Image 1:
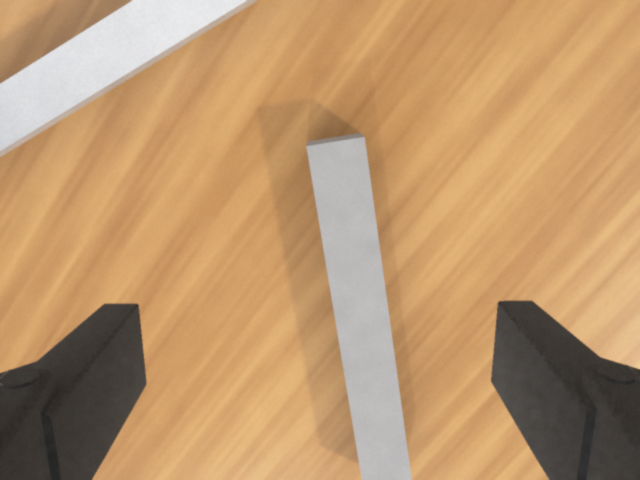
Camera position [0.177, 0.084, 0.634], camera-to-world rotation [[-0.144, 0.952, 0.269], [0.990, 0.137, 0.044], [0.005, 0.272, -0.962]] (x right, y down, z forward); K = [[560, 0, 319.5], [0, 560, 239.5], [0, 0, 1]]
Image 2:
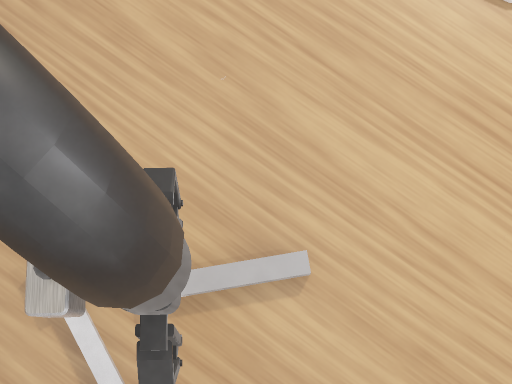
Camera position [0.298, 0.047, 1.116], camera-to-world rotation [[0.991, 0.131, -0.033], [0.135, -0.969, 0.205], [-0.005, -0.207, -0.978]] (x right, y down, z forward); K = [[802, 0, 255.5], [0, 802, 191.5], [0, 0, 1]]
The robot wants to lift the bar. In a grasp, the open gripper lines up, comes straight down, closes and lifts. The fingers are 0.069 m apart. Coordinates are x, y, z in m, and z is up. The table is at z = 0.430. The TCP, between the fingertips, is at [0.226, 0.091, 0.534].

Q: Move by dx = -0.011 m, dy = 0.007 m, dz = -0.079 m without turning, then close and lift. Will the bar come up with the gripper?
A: No.
